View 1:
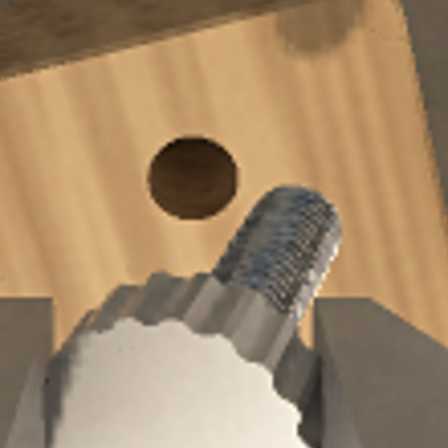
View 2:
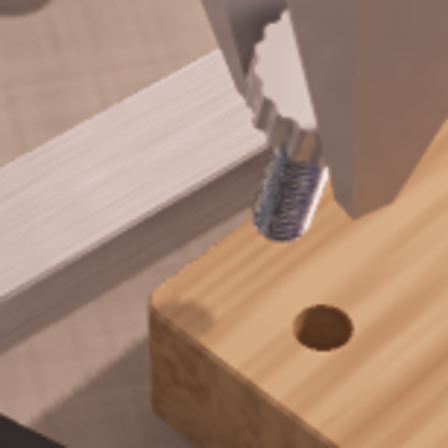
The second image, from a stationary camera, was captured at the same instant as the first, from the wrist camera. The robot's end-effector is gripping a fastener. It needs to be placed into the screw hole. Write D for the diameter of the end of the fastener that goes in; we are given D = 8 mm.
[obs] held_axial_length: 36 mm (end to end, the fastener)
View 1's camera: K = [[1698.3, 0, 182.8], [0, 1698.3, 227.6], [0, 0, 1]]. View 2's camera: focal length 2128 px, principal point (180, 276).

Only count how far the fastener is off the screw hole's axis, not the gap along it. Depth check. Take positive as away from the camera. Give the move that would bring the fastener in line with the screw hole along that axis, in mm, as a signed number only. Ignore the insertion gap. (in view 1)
+1

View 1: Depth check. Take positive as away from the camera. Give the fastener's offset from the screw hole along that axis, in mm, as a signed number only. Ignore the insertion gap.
-1

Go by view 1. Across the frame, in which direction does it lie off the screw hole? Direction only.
right

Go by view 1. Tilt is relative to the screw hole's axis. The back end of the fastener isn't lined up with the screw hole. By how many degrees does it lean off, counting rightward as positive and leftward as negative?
-17°

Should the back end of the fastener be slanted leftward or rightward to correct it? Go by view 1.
It should be slanted rightward.

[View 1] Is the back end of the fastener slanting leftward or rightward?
It slants leftward.
